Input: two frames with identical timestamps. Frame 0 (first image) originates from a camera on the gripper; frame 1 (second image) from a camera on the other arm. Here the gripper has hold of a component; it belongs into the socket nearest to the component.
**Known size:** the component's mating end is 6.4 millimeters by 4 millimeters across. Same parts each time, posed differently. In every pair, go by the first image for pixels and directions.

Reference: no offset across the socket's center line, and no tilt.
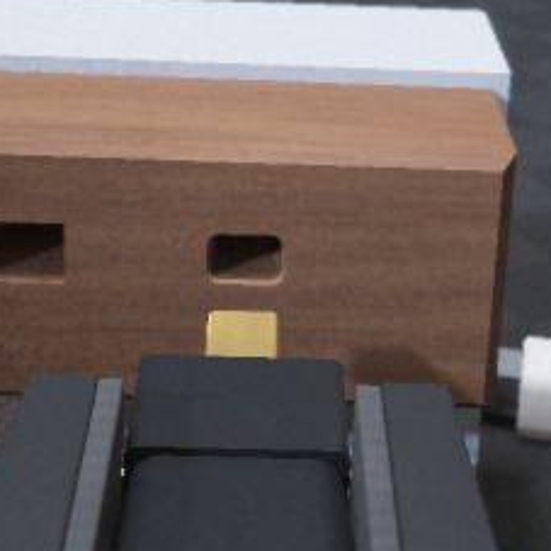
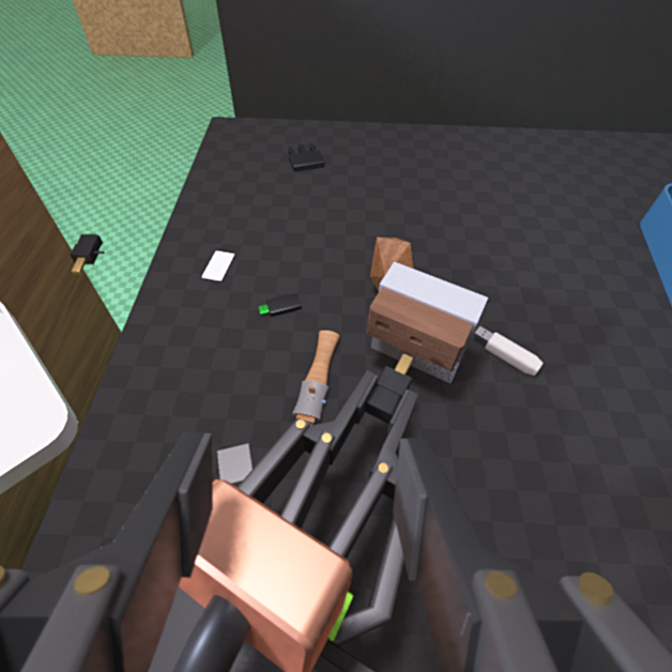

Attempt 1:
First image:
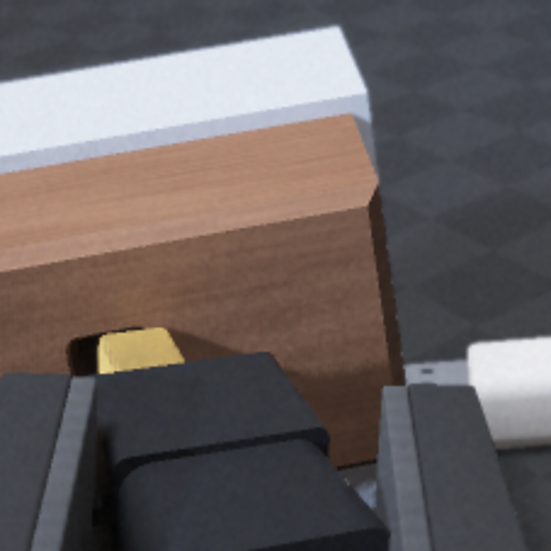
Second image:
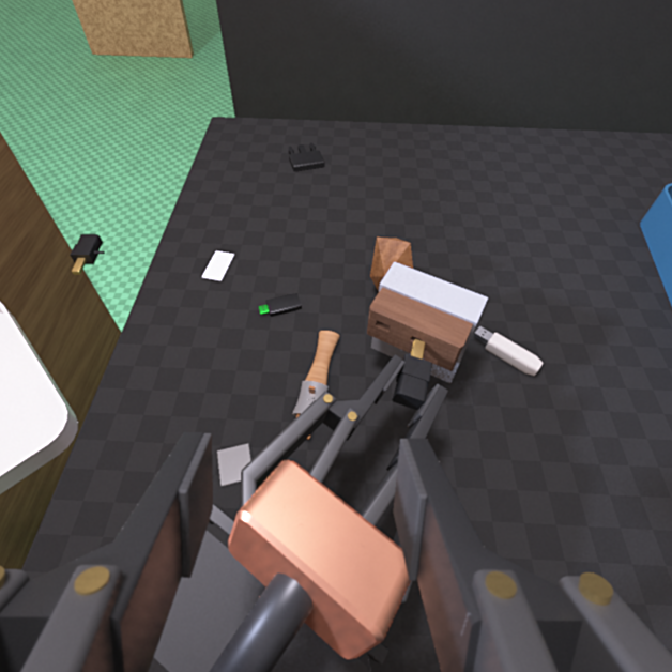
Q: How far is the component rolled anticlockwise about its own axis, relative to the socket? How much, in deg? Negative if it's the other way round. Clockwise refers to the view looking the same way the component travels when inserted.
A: -10.6
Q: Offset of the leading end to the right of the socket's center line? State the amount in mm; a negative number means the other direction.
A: +1.9
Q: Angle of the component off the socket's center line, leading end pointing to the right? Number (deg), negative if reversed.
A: -13.4
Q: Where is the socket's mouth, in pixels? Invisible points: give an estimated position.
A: [111, 358]
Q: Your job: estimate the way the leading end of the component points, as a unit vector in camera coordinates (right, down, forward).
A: [-0.36, -0.20, 0.91]
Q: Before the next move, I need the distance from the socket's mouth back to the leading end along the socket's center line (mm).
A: 1.2 mm
